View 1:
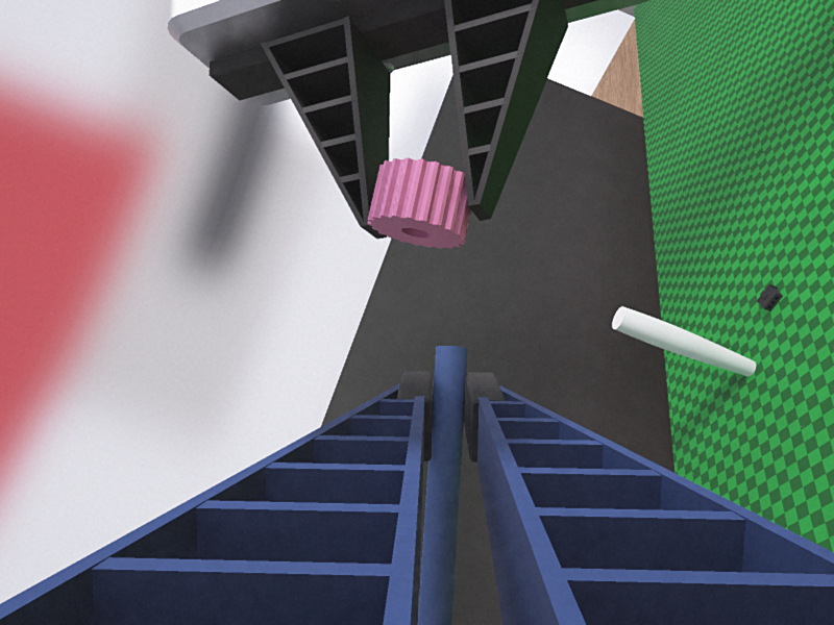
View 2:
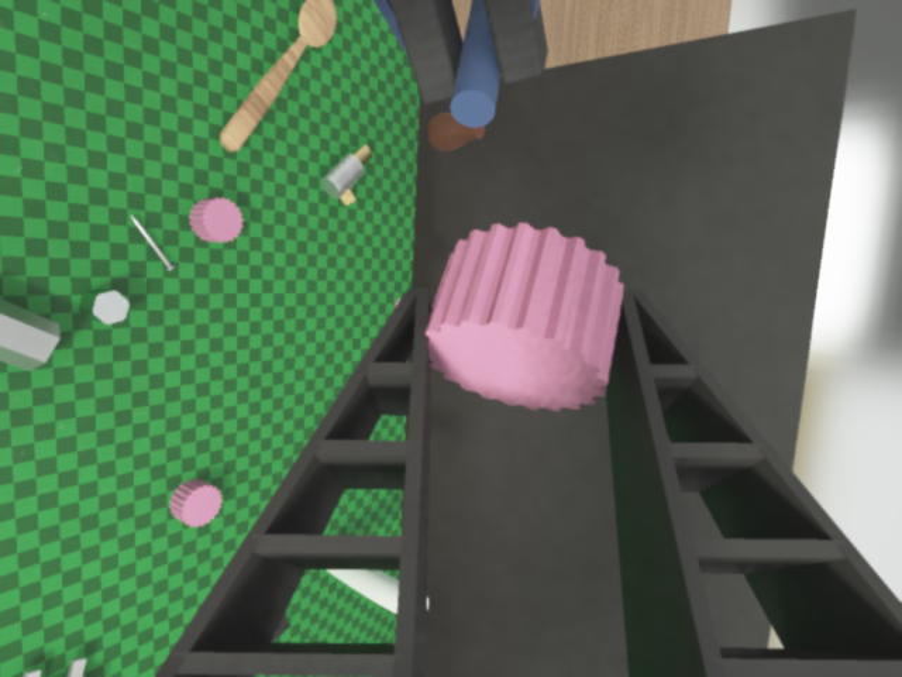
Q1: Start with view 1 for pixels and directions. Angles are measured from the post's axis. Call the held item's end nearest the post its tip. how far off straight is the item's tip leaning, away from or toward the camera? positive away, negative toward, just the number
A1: +3°
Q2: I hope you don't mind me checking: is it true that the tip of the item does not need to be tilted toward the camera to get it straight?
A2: No
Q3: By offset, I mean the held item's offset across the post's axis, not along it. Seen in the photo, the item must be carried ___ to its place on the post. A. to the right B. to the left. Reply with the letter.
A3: A
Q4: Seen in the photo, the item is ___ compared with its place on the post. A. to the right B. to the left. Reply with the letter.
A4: B
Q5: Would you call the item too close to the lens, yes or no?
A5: No
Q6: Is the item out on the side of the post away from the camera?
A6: Yes
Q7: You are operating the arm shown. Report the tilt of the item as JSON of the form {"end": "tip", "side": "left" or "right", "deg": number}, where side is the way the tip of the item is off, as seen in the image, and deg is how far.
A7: {"end": "tip", "side": "left", "deg": 8}
